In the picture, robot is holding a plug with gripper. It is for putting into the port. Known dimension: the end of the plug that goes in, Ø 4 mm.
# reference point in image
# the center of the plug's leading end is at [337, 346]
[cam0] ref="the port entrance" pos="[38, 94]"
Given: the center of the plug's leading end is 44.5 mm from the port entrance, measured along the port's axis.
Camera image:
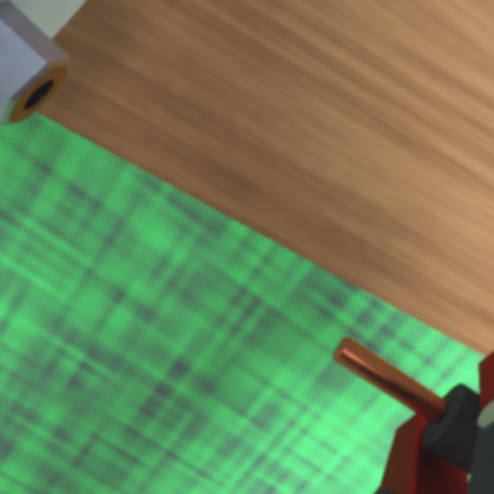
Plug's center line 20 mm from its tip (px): [453, 421]
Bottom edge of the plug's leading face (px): [332, 355]
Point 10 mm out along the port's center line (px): [113, 162]
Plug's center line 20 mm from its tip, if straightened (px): [436, 437]
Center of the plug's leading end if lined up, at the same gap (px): [328, 357]
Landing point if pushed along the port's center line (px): [51, 82]

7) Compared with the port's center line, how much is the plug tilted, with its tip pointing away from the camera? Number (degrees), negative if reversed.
4

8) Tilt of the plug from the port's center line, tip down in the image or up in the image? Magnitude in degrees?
Down, 10 deg

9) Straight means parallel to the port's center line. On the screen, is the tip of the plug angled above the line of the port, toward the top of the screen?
No

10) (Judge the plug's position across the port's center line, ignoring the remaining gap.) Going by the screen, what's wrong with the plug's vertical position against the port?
It's high
